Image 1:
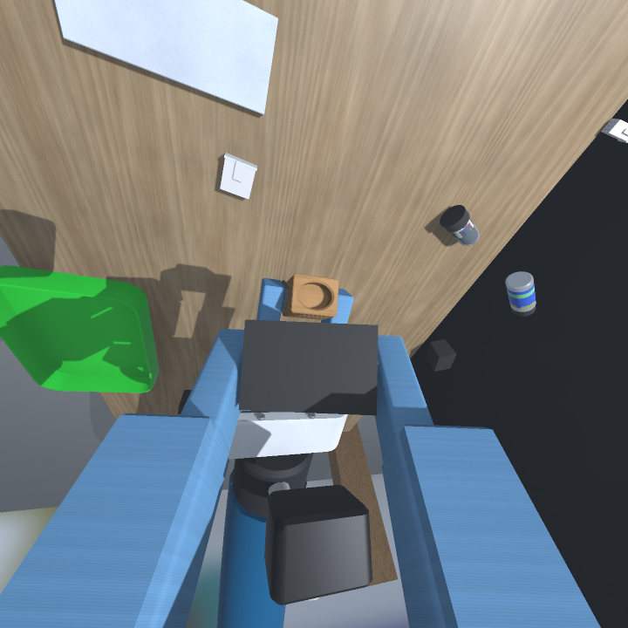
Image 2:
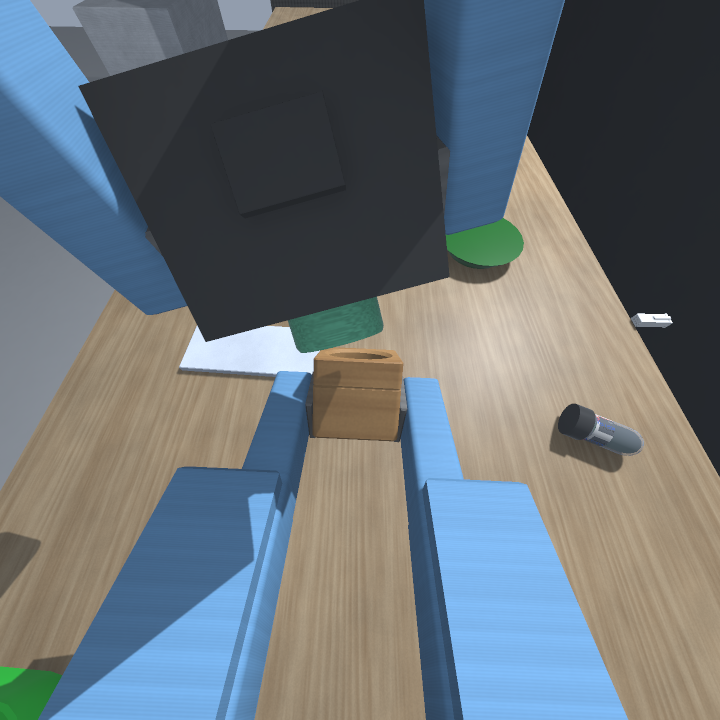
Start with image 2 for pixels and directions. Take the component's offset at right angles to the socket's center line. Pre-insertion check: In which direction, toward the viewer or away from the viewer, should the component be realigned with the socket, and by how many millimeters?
Away from the viewer, 31.4 mm
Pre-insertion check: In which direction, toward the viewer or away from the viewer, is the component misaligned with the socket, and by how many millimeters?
Toward the viewer, 31.4 mm
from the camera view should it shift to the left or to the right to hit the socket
to the right
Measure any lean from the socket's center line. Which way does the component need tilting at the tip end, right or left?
Left
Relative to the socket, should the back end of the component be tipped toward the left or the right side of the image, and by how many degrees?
Toward the right side, 17 degrees
